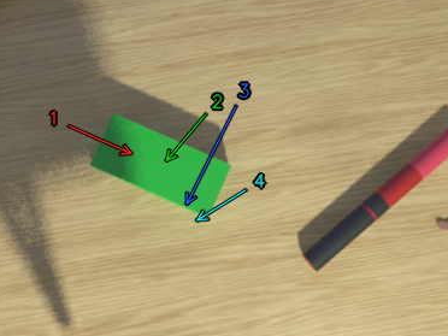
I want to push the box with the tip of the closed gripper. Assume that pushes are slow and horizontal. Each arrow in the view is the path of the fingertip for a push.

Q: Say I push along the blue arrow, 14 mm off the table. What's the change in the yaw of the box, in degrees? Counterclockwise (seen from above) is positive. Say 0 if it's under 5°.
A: -44
